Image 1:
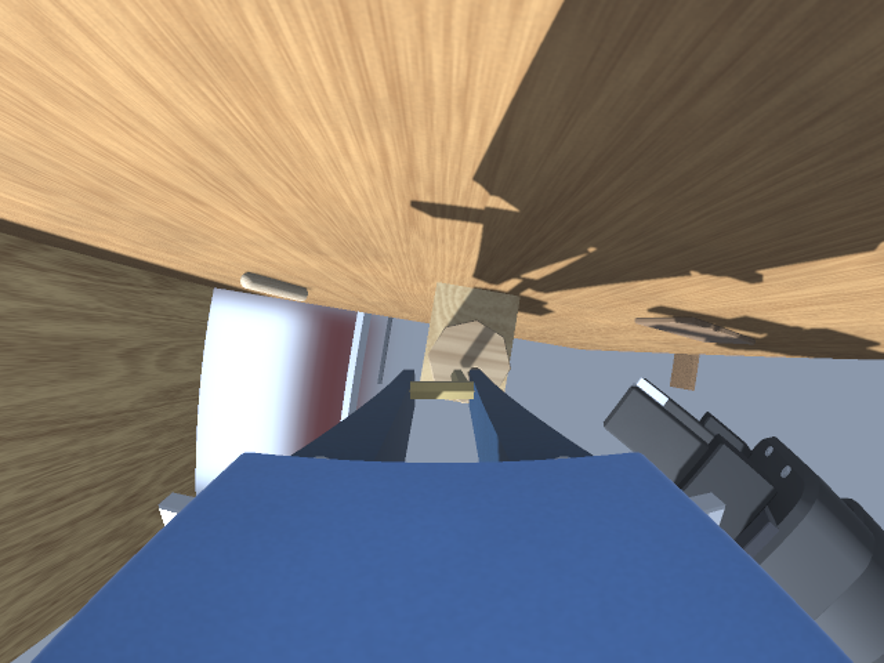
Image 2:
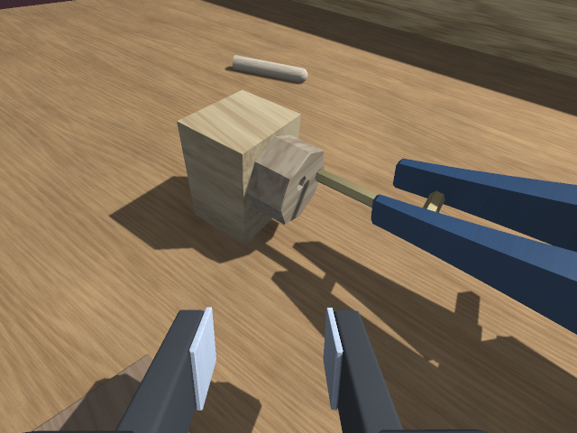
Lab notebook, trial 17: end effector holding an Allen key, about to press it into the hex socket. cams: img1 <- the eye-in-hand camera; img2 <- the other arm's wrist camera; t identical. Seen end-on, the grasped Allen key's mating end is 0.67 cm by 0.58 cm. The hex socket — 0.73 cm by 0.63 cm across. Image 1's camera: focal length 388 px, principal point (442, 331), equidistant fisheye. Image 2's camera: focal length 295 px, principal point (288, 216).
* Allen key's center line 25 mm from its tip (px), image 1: (459, 381)
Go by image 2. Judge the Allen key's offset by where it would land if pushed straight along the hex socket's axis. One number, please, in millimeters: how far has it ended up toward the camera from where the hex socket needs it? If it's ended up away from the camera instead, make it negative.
-5.1 mm
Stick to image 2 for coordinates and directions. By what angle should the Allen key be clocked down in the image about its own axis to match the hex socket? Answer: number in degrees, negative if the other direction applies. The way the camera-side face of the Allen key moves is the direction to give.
-10
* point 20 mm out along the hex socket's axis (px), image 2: (339, 202)
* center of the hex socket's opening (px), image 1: (475, 373)
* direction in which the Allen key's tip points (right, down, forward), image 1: [0.00, 0.02, 1.00]
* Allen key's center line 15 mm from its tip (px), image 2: (345, 187)
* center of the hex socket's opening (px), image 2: (301, 183)
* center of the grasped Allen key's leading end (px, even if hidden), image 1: (457, 375)
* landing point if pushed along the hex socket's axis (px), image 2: (311, 171)
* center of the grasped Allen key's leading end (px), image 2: (318, 174)
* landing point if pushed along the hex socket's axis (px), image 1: (457, 375)
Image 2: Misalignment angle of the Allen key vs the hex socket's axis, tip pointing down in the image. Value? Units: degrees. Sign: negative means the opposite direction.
0
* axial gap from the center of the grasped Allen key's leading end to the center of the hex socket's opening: 3.6 mm
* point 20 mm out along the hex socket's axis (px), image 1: (479, 377)
